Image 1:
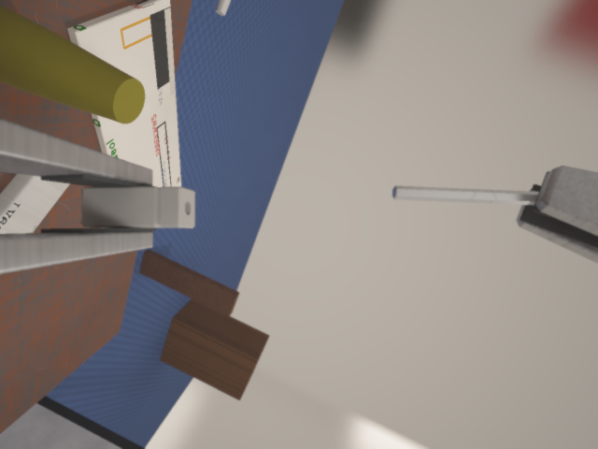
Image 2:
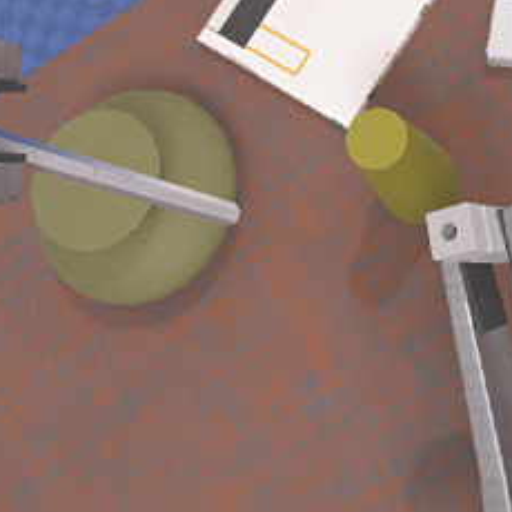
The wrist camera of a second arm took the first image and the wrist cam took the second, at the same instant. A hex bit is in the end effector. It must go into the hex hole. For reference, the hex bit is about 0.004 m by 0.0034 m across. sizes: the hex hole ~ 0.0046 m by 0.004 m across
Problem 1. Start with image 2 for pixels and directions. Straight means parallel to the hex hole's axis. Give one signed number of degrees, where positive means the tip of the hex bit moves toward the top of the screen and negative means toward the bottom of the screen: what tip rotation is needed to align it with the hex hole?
9
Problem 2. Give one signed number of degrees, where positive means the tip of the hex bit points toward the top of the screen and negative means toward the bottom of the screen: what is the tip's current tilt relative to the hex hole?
-9
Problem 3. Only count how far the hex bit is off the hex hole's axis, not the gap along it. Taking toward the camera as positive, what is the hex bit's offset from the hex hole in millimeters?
-4.4 mm
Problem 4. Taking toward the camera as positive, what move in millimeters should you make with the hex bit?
4.4 mm
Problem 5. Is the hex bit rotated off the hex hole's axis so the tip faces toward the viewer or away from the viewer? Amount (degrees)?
Toward, 1°
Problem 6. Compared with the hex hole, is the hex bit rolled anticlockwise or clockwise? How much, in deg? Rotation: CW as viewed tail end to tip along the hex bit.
Hard to tell from this view: probably between 19° clockwise and 11° anticlockwise. I'd look again from closer, or from another side.
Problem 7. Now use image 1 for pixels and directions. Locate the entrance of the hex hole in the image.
(188, 208)
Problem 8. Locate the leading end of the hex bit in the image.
(394, 192)
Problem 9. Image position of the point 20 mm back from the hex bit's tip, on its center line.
(462, 195)
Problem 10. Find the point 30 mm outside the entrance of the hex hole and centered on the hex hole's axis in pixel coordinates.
(288, 208)
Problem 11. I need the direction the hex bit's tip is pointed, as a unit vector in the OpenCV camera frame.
[-1.00, -0.03, -0.06]
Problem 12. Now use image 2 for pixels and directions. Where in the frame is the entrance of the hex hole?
(449, 231)
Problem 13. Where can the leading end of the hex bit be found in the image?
(233, 215)
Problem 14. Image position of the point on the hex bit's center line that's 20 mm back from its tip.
(134, 185)
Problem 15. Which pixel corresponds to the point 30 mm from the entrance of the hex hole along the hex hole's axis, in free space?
(364, 223)
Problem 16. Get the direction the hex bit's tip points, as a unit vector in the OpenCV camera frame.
[0.61, 0.28, 0.74]
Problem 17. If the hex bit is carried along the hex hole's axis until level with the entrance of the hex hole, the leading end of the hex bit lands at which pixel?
(432, 233)
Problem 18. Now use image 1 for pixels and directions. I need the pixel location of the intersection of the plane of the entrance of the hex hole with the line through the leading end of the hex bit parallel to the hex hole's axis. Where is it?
(189, 193)
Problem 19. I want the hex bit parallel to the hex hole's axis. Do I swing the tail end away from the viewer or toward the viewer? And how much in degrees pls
Toward, 9°
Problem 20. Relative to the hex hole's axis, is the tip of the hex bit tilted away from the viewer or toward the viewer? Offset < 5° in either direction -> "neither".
Toward
